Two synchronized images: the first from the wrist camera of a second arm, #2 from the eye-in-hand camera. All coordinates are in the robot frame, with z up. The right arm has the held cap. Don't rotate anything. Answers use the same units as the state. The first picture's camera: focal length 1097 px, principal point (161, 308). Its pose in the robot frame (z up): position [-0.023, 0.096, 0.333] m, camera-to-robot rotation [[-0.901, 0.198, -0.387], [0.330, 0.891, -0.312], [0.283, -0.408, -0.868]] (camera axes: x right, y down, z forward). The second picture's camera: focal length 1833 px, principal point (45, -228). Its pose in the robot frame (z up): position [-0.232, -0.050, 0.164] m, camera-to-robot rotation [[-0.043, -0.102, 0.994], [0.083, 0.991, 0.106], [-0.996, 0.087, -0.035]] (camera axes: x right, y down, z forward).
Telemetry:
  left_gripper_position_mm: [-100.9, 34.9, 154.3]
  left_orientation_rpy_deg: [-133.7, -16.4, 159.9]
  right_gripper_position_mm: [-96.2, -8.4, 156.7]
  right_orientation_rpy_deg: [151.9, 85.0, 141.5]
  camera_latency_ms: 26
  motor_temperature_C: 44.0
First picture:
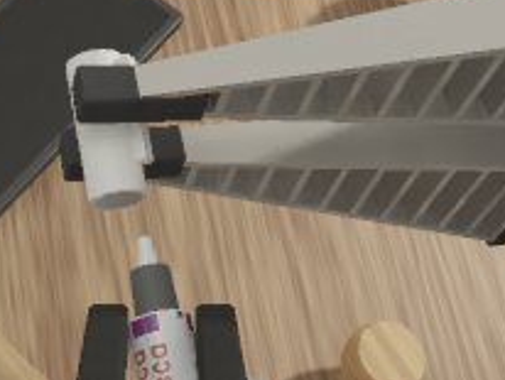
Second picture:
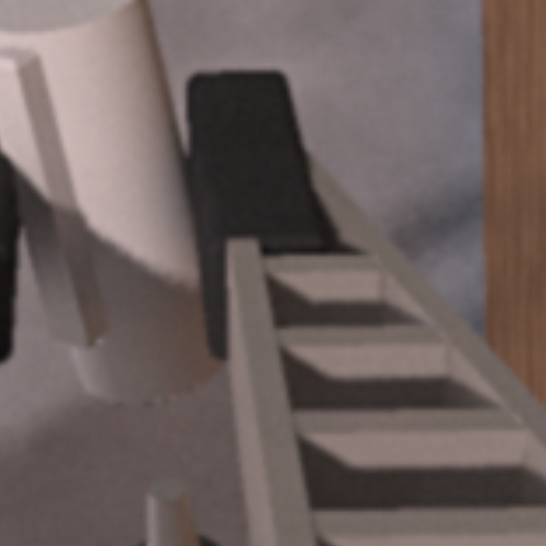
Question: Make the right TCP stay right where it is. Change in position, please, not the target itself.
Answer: [0.0, 0.0, 0.0]

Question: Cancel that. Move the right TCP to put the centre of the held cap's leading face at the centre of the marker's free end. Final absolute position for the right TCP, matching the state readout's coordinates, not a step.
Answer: [-98.3, 0.6, 156.8]

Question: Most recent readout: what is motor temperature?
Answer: 44.0 C
